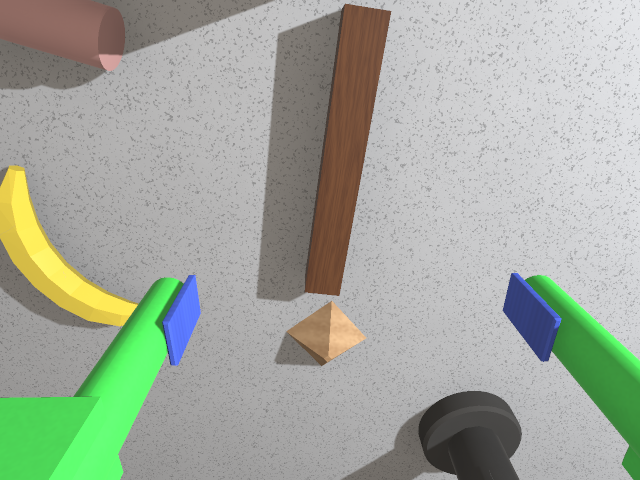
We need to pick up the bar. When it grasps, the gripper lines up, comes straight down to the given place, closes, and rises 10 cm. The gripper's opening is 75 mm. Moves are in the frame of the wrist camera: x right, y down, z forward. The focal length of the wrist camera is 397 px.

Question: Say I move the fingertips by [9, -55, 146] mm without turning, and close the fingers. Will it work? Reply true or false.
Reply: false
